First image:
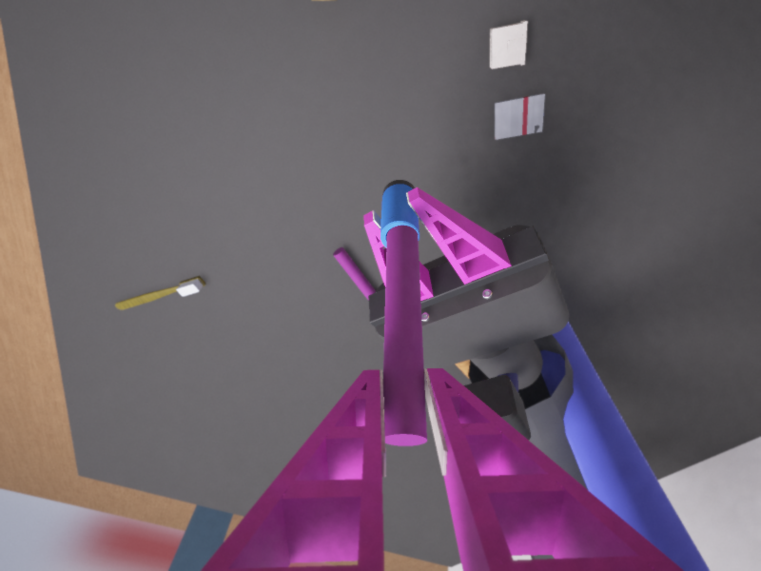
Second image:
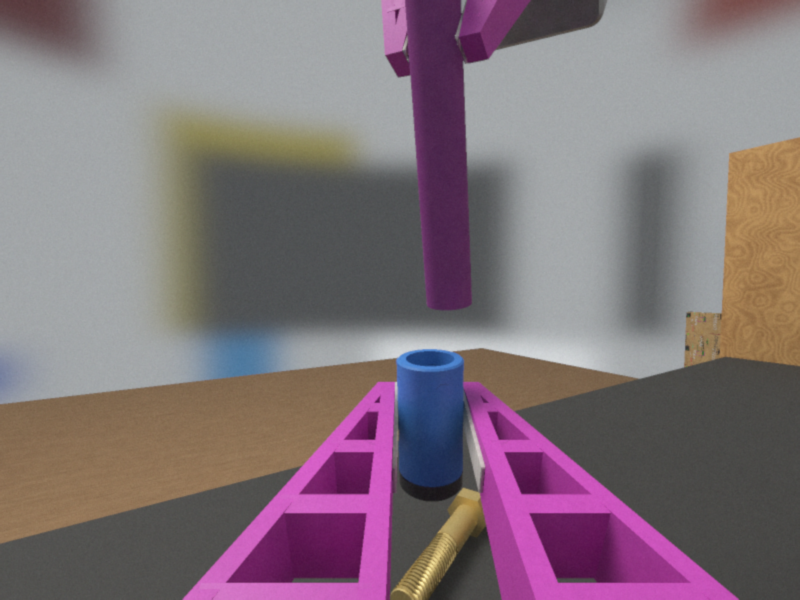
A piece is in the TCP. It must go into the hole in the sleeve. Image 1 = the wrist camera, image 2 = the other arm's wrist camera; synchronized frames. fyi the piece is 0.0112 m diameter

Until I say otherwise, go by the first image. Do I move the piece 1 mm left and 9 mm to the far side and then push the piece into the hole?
No. Swing the piece's back end 8 deg to the near side, pivoting on its tip. Then make that move, and guide it straight in.
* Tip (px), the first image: (402, 236)
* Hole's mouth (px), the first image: (399, 237)
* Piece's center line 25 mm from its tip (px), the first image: (402, 293)
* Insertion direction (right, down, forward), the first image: [0.03, -0.72, 0.69]
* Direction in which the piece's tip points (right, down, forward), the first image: [0.02, -0.81, 0.59]
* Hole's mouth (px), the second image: (430, 358)
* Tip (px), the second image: (449, 303)
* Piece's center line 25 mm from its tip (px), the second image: (443, 199)
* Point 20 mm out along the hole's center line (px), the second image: (429, 273)
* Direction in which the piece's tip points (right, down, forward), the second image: [0.09, 0.95, 0.29]
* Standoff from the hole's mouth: 12 mm
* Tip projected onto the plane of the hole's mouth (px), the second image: (449, 348)
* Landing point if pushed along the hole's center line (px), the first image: (402, 217)
